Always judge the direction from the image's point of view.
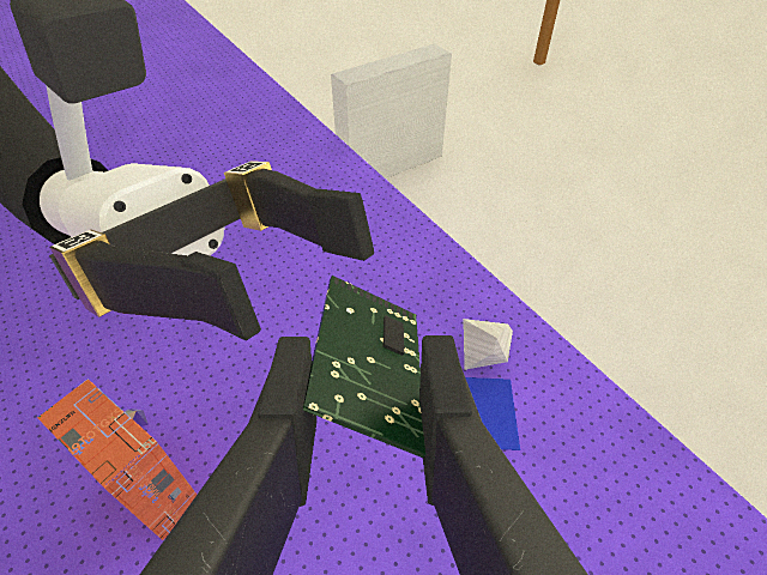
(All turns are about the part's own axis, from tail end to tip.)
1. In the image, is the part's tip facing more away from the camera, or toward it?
Away

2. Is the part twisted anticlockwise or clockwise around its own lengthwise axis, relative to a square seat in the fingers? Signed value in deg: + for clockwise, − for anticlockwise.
28
